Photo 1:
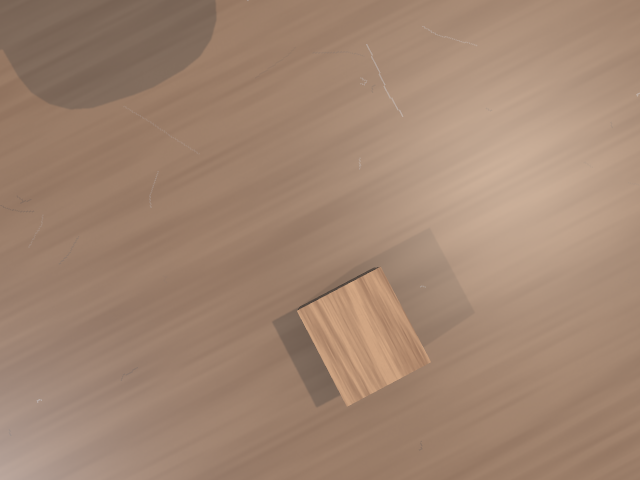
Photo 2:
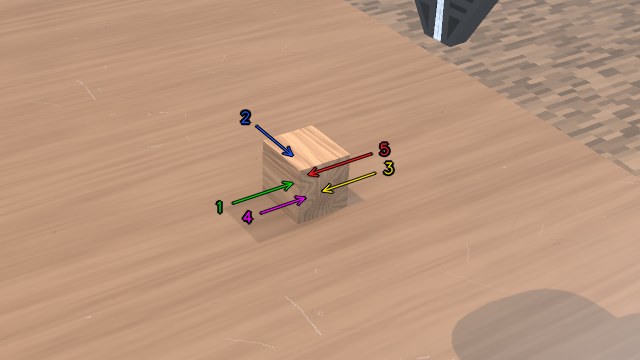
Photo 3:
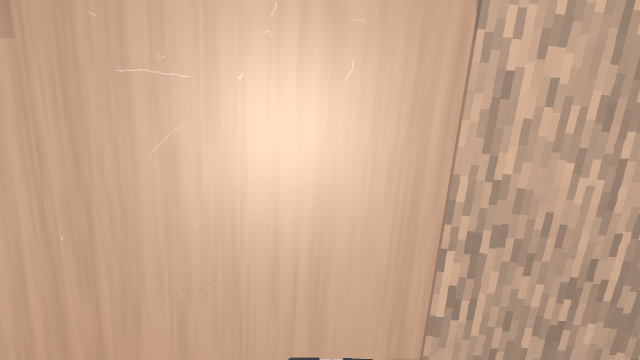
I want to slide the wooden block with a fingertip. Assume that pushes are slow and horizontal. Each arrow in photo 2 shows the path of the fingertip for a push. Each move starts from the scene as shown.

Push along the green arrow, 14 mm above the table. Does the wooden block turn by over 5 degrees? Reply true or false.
false

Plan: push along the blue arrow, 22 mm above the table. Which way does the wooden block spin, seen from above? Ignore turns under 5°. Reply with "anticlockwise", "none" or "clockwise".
none

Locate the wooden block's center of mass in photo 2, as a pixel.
[305, 173]
